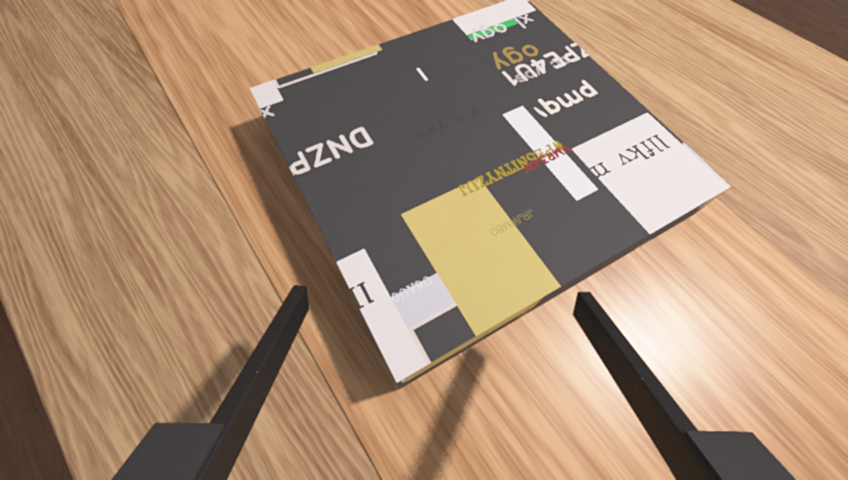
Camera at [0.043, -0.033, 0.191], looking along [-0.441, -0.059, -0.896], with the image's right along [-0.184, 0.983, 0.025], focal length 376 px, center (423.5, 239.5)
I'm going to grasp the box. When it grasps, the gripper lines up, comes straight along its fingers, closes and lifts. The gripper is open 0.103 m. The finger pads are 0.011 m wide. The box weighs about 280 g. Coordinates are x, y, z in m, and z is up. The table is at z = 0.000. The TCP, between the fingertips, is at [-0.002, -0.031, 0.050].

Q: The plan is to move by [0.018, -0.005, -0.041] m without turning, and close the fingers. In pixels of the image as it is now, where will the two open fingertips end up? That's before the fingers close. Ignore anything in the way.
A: [307, 358] and [528, 362]

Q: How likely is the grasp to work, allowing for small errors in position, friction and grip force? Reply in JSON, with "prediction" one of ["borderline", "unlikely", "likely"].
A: {"prediction": "unlikely"}

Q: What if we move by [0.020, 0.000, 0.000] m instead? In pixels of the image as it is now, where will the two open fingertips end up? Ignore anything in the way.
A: [291, 348] and [573, 353]

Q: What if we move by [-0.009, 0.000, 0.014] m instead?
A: [306, 261] and [588, 268]

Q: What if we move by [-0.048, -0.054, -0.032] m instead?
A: [253, 210] and [448, 215]

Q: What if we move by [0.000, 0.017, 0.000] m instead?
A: [350, 303] and [616, 309]
